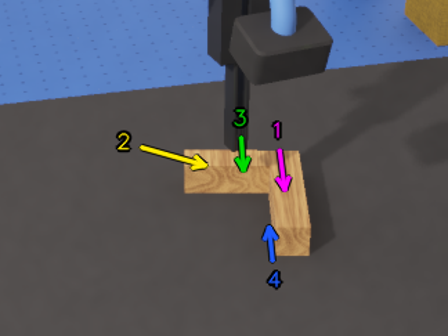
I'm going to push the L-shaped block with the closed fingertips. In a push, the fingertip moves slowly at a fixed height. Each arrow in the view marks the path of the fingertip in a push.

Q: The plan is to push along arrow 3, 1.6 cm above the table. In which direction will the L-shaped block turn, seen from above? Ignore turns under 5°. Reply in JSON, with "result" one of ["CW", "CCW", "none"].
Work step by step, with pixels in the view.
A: The push goes from [241, 137] to [243, 169].
In the view, it goes mostly down.
The center of mass is at [263, 189]. Projected to the push's height, it's at [264, 183].
The push's line passes left of the center of mass.
Pushing down, left of the center of mass, turns it counterclockwise.
Answer: {"result": "CCW"}
